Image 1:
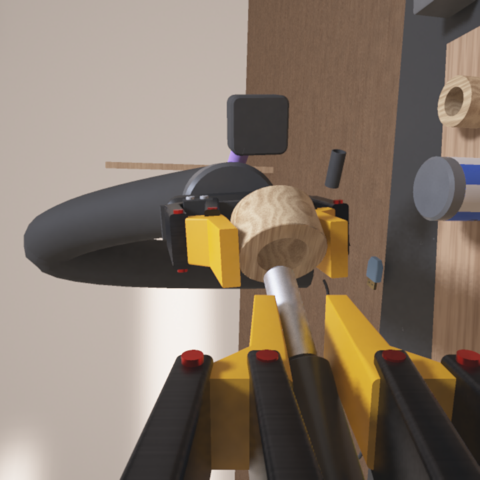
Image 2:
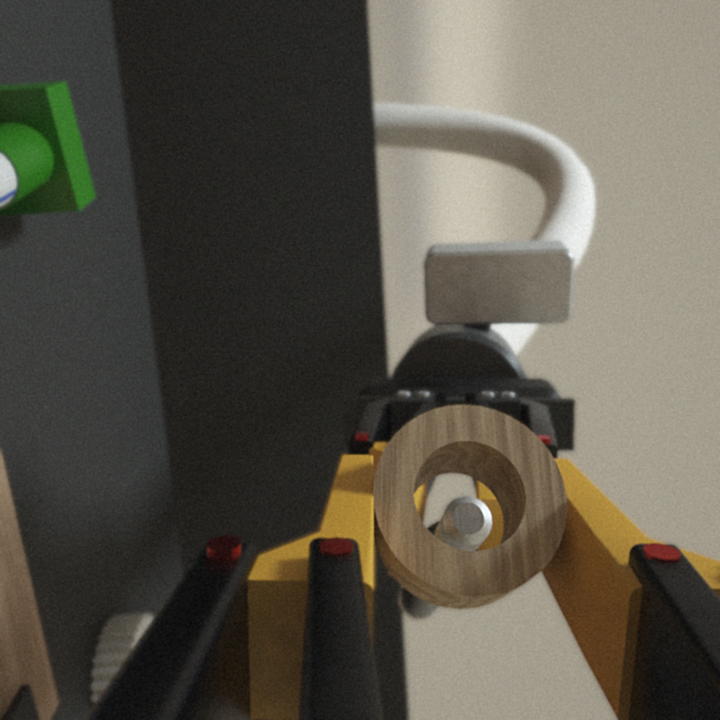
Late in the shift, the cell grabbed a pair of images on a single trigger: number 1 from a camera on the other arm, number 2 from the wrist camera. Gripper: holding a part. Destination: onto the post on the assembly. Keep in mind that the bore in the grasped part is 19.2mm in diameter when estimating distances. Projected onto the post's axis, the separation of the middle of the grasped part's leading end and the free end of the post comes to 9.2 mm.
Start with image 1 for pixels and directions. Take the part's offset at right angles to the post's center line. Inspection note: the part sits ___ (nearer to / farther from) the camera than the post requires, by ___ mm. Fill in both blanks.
Farther from, 4 mm

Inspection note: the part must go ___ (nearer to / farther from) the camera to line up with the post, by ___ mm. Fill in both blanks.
Nearer to, 4 mm

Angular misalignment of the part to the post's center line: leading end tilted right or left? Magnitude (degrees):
0.0 degrees

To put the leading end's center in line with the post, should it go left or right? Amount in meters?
Left, 0.003 m
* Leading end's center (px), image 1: (283, 255)
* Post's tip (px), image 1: (277, 272)
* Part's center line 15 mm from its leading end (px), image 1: (274, 226)
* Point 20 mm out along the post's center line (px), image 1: (267, 230)
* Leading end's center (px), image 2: (455, 520)
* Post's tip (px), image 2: (468, 518)
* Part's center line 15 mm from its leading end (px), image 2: (465, 500)
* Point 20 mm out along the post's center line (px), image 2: (484, 493)
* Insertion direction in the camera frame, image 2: [0.00, 0.46, 0.89]
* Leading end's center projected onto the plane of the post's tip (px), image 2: (449, 530)
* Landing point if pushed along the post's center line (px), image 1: (288, 275)

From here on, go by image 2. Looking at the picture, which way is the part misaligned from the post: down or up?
Down

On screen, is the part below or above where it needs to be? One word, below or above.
below
